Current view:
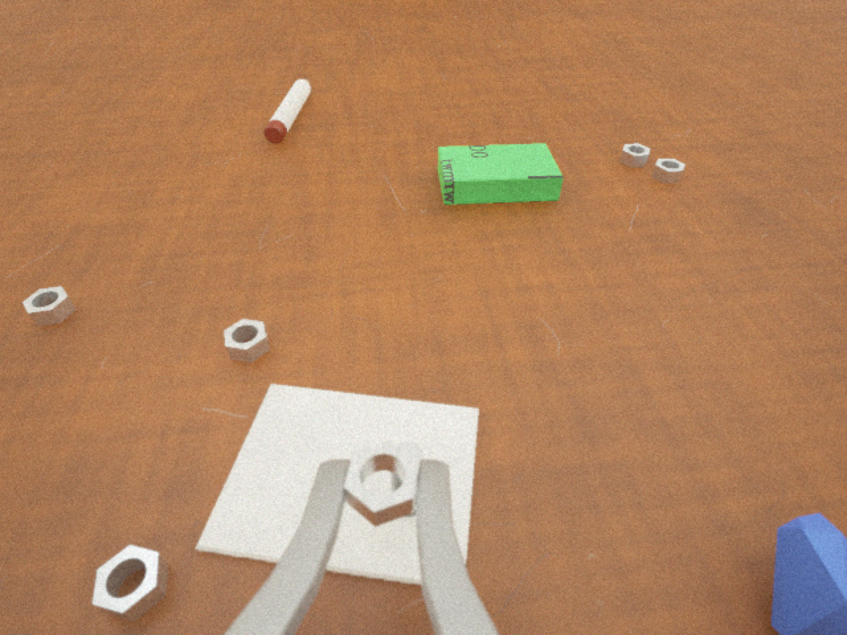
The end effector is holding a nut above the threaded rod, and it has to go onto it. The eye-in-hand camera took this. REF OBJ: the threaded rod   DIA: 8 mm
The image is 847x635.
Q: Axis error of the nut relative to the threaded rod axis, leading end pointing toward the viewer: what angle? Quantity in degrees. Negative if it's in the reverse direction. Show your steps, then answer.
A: If it were straight, the nut would be seen about 27° from end-on
It's seen about 27° from end-on
Its tail end leans 27 - 27 = 0°
=> 0
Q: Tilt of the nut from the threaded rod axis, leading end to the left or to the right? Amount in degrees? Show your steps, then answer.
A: Leading end at [383, 491]
10 mm back along its center line: [382, 465]
If it were straight, that would be at [380, 464]
The difference has a component of 2.2 px to the right
At about 5.5 px/mm, that's 2.2 / 5.5 = 0.4 mm
Its tail end leans asin(0.4 / 10) = 2° that way, so its leading end points to the left
=> left, 2 degrees
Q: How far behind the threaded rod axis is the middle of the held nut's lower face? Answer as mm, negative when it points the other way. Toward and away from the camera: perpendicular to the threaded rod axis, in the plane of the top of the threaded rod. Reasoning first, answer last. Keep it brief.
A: Leading end at [383, 491], threaded rod at [406, 455]
Gap along the axis ≈ 8.4 mm
Pushed straight on, it lands at [385, 510]
Its miss has a component of 51.9 px toward the viewer
Scale that way ≈ 4.27 px/mm
Offset = 51.9 / 4.27 = 12.2 mm
=> -12.2
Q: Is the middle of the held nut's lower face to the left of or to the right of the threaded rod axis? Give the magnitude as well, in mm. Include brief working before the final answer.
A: Leading end at [383, 491], threaded rod at [406, 455]
Gap along the axis ≈ 8.4 mm
Pushed straight on, it lands at [385, 510]
Its miss has a component of 24.9 px to the left
Scale that way ≈ 4.62 px/mm
Offset = 24.9 / 4.62 = 5.4 mm
=> left, 5.4 mm
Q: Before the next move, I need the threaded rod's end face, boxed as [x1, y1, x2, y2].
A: [389, 441, 423, 471]
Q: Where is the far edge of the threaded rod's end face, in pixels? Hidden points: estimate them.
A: [404, 441]
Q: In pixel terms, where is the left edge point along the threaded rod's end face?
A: [389, 457]
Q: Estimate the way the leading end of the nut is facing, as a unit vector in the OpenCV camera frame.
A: [-0.04, 0.72, 0.70]
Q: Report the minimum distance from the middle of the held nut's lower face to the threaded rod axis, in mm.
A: 13.3 mm
